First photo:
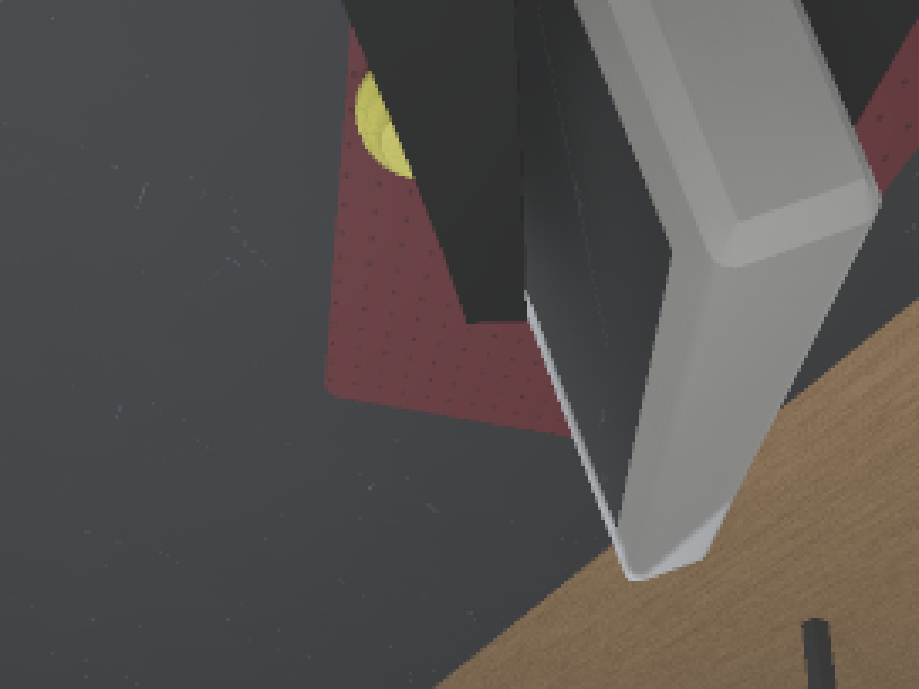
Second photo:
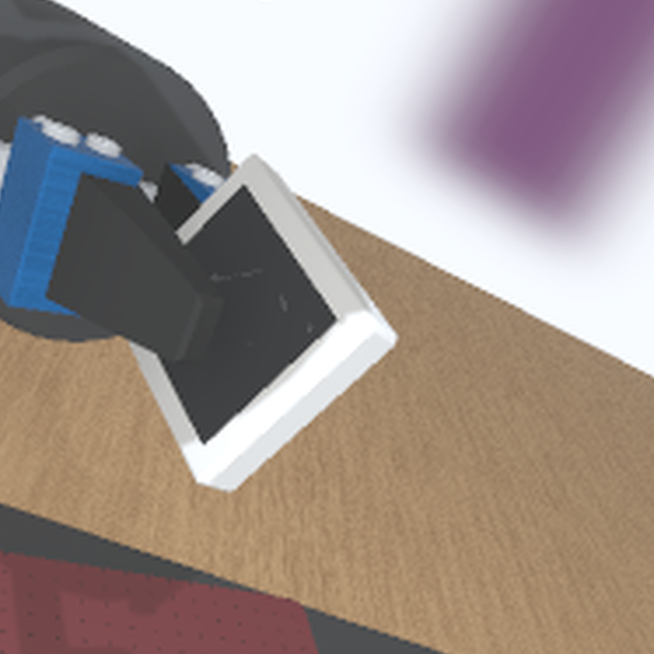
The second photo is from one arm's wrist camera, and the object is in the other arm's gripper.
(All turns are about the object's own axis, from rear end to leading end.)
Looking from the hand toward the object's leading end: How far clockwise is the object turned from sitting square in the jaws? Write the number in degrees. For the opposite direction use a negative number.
-18

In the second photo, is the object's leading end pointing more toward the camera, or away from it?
Toward
